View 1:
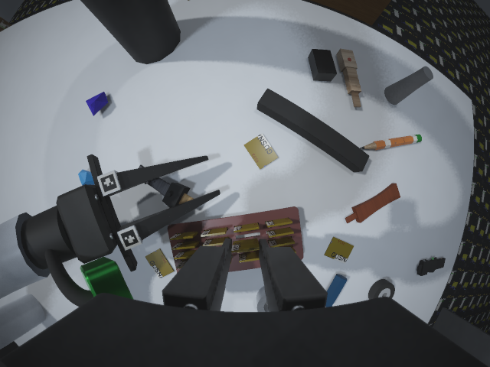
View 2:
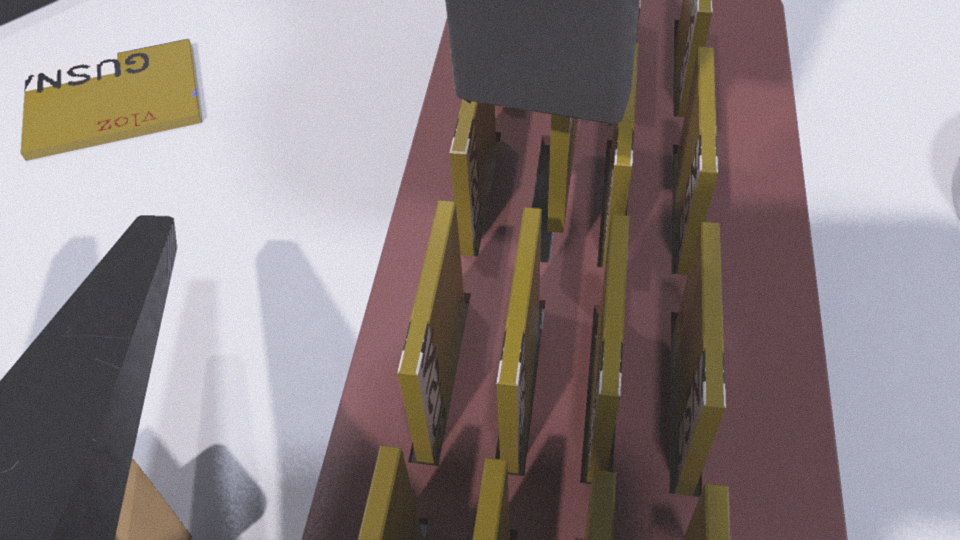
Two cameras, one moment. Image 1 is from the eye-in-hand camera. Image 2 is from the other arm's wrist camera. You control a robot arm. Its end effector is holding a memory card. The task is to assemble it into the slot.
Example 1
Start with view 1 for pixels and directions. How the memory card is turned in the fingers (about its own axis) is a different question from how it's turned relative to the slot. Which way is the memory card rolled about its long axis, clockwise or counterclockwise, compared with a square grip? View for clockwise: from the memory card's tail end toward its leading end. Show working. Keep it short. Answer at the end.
Across its leading end, its midline runs from (233, 242) to (257, 238)
Square in the fingers, that would run from (233, 240) to (257, 240)
So it's rolled about 9° counterclockwise
Answer: counterclockwise
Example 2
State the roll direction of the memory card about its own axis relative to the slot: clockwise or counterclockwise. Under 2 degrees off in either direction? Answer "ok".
ok
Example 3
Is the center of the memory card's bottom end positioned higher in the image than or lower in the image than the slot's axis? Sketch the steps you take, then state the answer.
Leading end at (245, 240), slot at (247, 235)
Gap along the axis ≈ 8.9 mm
Pushed straight in, it lands at (245, 238)
Its miss has a component of 2.9 px toward the bottom of the picture
Scale that way ≈ 0.93 px/mm
Offset = 2.9 / 0.93 = 3.1 mm
Answer: lower
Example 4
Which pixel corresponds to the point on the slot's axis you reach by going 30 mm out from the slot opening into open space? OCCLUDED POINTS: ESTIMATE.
(248, 243)
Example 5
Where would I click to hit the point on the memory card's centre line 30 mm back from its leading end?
(245, 249)
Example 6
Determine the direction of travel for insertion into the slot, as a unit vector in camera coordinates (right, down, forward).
[0.01, 0.01, 1.00]
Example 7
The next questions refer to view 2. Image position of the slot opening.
(545, 195)
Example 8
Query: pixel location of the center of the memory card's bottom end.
(564, 167)
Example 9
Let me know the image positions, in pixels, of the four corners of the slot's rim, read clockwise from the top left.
(542, 135), (565, 136), (550, 262), (523, 260)
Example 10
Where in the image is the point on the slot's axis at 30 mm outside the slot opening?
(551, 25)
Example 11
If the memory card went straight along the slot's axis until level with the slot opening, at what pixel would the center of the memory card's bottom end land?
(562, 211)
